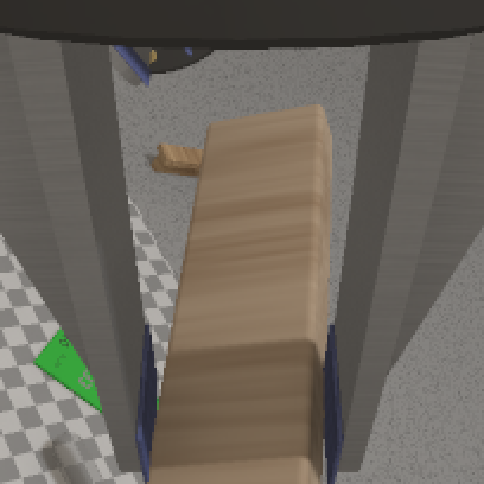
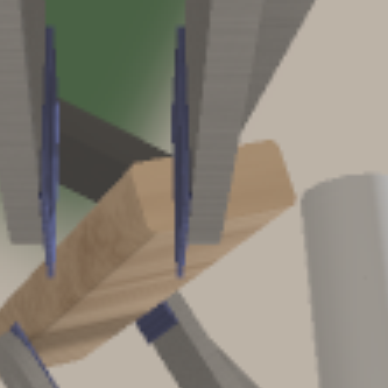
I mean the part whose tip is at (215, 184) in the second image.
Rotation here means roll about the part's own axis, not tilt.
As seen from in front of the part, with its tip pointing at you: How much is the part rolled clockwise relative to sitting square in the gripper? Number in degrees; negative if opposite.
17
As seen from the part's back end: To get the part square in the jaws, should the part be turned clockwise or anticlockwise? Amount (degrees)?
17 deg clockwise
